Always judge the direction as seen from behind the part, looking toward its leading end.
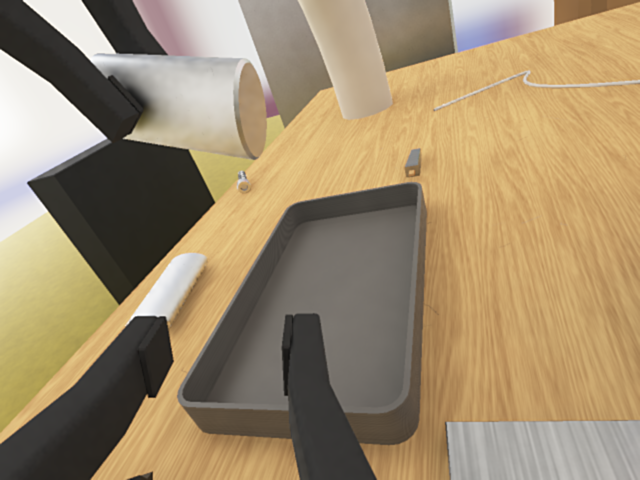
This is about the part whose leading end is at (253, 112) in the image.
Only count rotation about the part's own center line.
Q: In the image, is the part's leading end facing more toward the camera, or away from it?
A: Toward
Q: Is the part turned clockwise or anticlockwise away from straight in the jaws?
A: Anticlockwise
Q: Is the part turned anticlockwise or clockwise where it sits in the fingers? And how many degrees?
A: Anticlockwise, 6°
